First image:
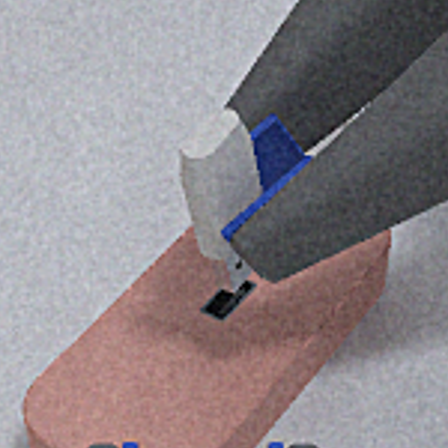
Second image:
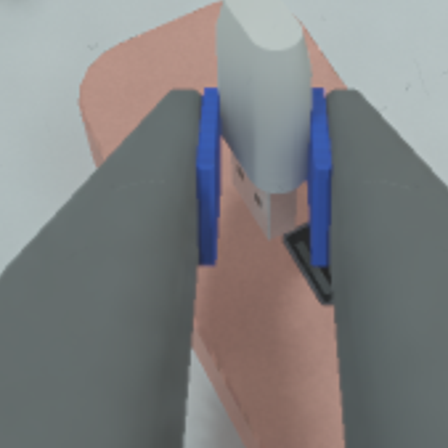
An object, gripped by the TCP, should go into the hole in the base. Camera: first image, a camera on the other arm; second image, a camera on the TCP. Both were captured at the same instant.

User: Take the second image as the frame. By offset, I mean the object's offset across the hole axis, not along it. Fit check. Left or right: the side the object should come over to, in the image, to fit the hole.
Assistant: Right

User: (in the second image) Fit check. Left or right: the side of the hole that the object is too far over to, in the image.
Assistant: Left

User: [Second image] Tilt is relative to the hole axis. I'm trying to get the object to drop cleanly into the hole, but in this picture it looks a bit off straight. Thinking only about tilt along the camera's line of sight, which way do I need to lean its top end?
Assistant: Toward the camera

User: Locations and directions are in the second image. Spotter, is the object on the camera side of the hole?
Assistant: No

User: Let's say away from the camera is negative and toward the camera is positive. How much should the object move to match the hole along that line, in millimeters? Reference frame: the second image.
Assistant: +1.1 mm

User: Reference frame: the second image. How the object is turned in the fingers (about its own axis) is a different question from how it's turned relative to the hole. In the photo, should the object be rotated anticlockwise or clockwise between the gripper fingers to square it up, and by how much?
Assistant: It should be rotated 27° clockwise between the fingers.

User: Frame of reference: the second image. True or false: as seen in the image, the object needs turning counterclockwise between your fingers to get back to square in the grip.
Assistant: False

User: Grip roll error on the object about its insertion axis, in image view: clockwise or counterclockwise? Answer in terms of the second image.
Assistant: counterclockwise
